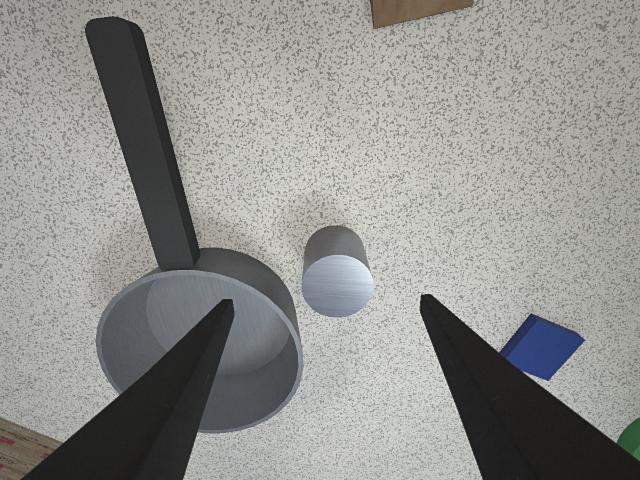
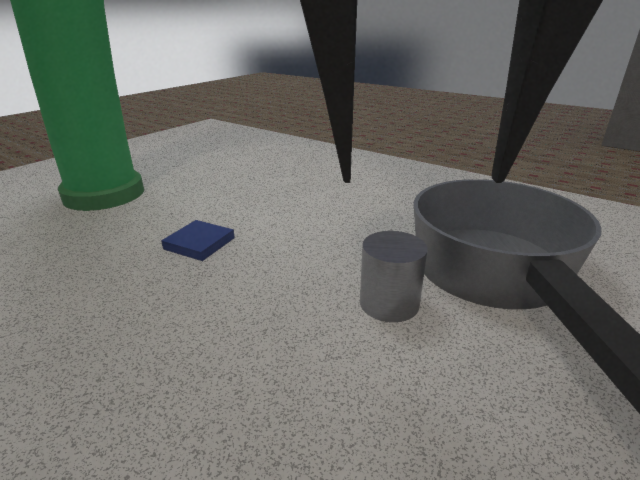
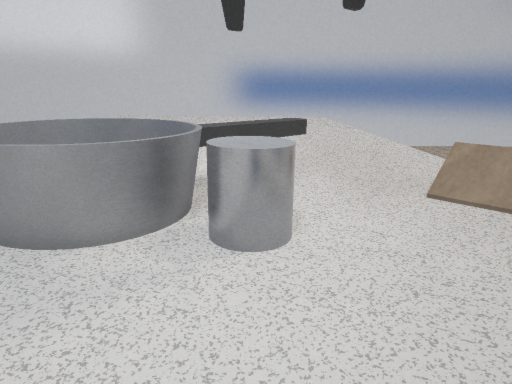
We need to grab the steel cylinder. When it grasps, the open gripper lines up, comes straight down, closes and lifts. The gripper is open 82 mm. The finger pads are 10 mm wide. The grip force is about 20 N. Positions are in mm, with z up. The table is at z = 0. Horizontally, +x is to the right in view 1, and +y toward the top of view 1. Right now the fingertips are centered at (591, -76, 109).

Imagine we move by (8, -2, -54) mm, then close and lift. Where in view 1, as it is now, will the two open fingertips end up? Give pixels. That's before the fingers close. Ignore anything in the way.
(269, 256) and (410, 253)

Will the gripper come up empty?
Yes.
